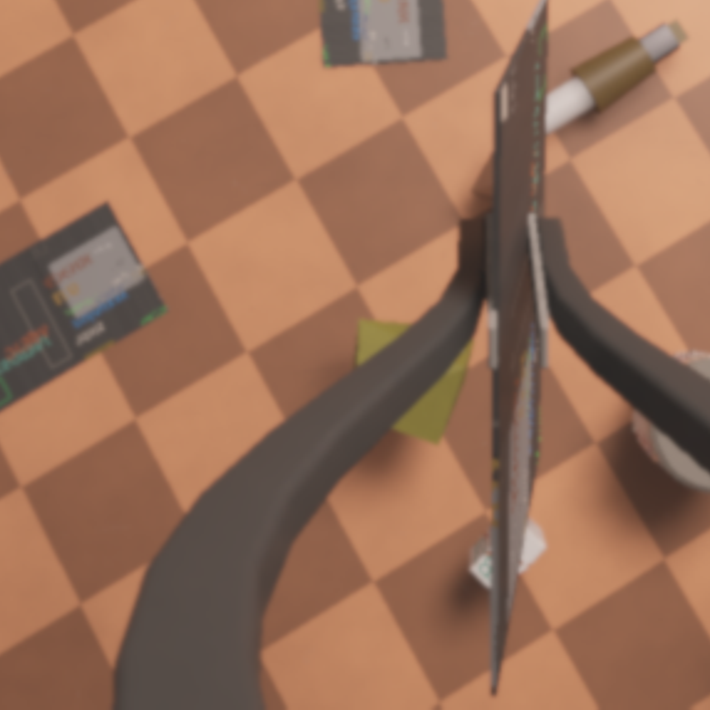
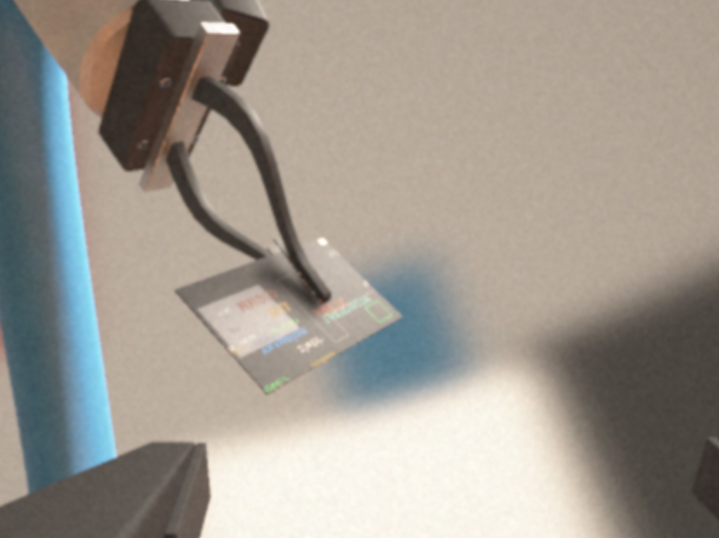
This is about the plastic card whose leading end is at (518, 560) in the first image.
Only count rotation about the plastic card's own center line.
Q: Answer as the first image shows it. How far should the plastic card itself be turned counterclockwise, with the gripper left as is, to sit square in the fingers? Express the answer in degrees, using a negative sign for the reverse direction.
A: 9
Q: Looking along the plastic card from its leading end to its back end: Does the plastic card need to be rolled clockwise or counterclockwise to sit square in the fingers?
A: Clockwise
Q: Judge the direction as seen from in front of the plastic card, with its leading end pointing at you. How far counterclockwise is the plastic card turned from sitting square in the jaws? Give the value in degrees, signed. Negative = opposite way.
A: 9
